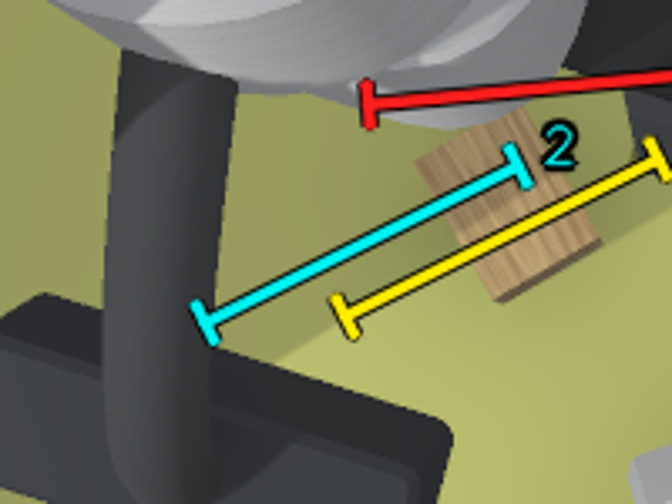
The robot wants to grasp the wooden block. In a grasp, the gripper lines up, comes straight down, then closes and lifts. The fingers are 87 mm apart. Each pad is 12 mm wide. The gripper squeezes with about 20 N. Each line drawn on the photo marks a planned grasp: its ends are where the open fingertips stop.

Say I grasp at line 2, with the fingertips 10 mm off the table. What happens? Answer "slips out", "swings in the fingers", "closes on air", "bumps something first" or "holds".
bumps something first
